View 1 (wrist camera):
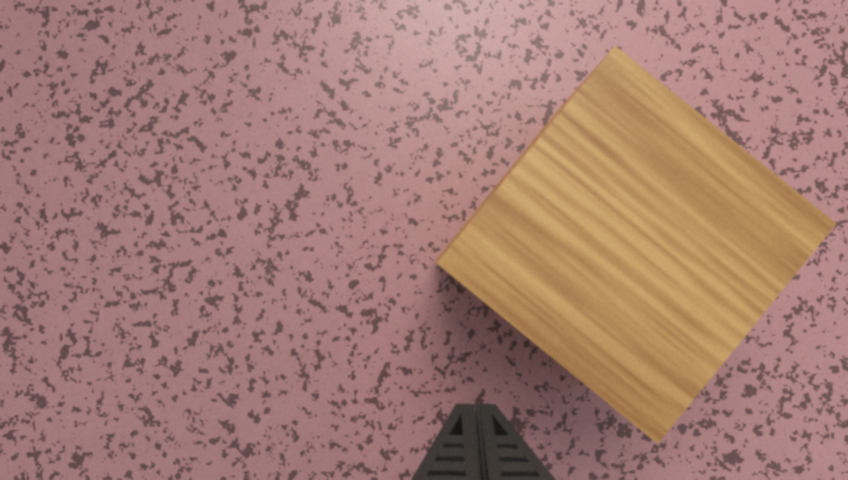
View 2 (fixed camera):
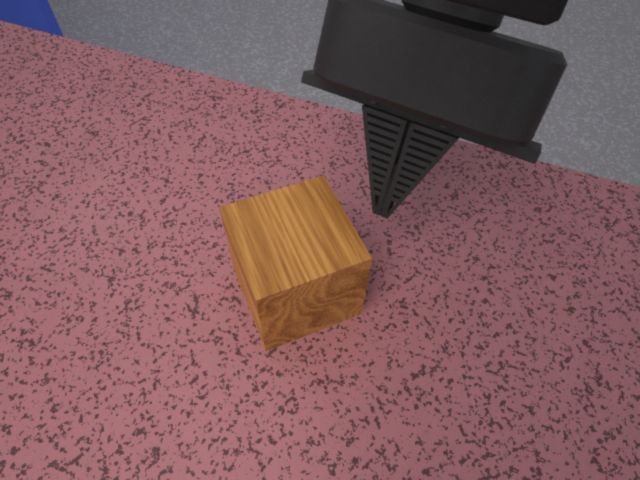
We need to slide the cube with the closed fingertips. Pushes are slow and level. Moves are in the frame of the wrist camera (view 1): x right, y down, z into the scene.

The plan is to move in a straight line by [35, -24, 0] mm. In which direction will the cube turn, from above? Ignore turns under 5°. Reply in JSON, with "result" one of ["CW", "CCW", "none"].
{"result": "CCW"}

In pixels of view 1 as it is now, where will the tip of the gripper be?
[632, 317]

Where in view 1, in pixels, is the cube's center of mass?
[598, 245]

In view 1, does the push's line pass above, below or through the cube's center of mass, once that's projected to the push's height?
Below it

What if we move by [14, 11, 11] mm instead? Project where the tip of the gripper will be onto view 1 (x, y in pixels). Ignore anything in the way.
[527, 455]

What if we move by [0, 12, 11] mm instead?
[470, 459]
